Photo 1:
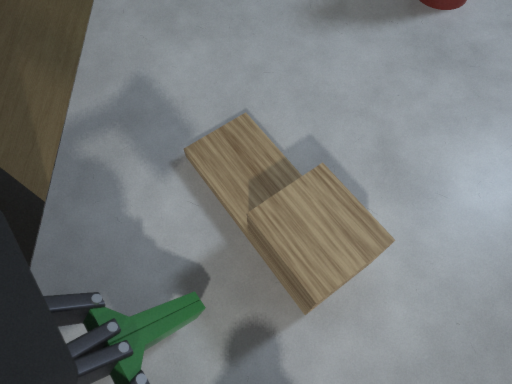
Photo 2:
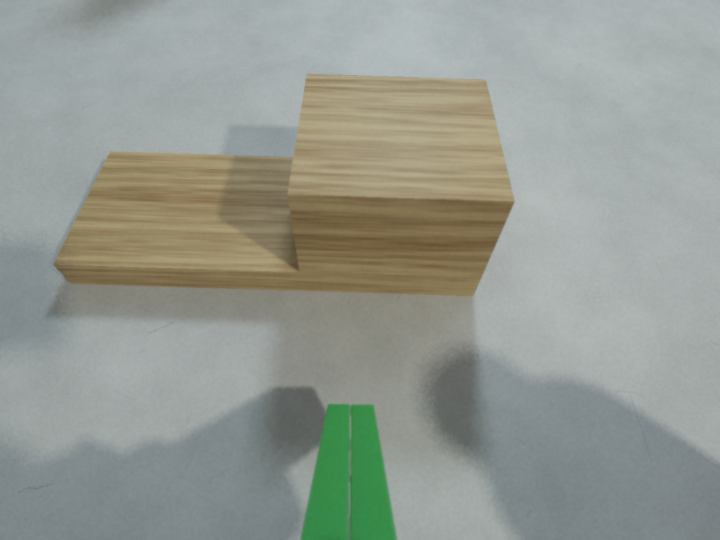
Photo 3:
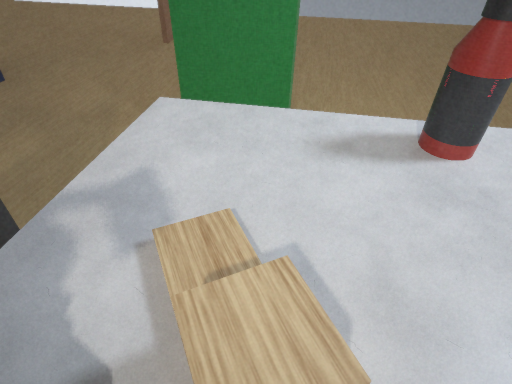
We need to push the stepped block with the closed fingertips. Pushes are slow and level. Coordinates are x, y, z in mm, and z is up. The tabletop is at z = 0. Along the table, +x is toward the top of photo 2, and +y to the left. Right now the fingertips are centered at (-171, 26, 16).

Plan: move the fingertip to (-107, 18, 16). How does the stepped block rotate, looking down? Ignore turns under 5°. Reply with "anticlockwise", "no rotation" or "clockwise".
anticlockwise
